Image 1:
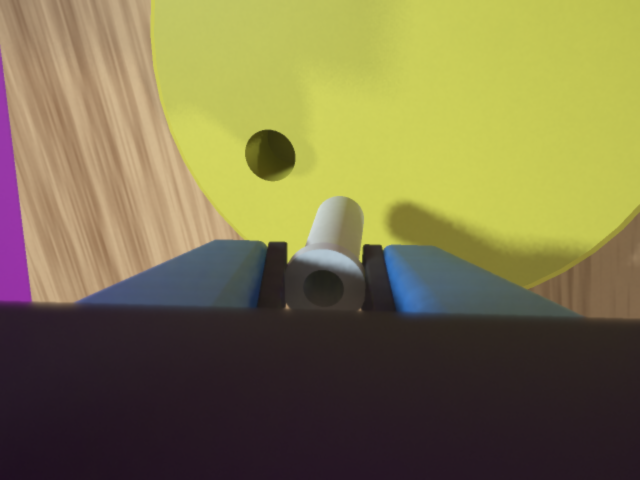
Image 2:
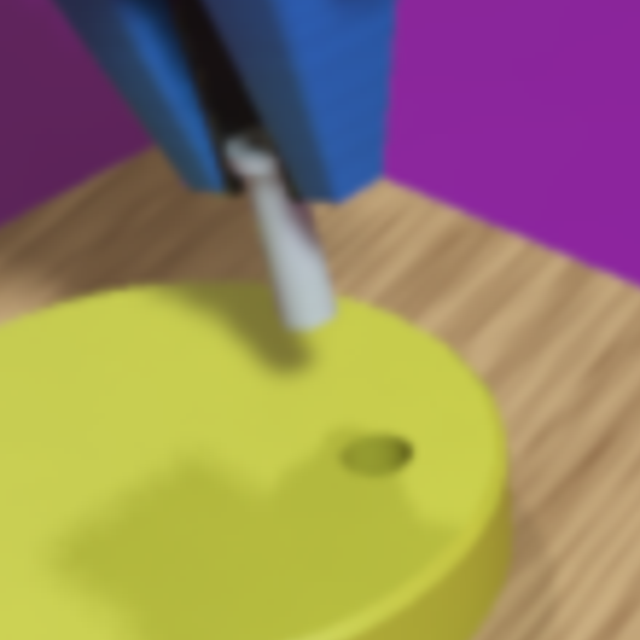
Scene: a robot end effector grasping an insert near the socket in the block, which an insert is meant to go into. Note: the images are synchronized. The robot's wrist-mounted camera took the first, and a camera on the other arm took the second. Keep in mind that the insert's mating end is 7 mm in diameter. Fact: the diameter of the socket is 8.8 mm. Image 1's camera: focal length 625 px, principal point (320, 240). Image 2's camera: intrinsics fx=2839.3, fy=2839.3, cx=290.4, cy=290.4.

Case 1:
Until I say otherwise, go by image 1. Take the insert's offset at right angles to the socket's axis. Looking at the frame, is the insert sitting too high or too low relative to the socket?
Too low

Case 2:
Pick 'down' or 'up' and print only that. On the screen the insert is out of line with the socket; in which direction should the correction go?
up

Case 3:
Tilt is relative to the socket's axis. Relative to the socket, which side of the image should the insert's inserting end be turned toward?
Right

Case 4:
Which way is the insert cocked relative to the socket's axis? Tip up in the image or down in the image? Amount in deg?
Down, 1°

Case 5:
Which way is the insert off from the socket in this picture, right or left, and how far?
Right, 14.4 mm

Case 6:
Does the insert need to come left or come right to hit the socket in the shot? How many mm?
Left, 14.4 mm
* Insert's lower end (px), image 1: (340, 218)
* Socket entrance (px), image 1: (270, 155)
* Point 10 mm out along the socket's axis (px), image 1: (249, 172)
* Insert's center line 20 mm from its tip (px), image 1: (326, 275)
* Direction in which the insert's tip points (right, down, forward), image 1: [0.11, -0.36, 0.93]
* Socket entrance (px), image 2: (377, 454)
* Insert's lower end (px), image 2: (308, 314)
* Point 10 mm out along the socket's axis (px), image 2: (369, 384)
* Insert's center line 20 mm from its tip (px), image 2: (271, 167)
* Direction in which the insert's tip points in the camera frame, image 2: [0.21, 0.87, 0.45]
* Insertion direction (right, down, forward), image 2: [0.10, 0.85, 0.52]
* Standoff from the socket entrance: 11.7 mm
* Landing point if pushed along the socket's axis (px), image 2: (317, 395)
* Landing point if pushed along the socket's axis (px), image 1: (355, 194)

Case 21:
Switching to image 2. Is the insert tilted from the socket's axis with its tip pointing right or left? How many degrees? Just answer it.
Right, 6°

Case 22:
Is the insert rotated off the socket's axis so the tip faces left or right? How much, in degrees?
Right, 6°
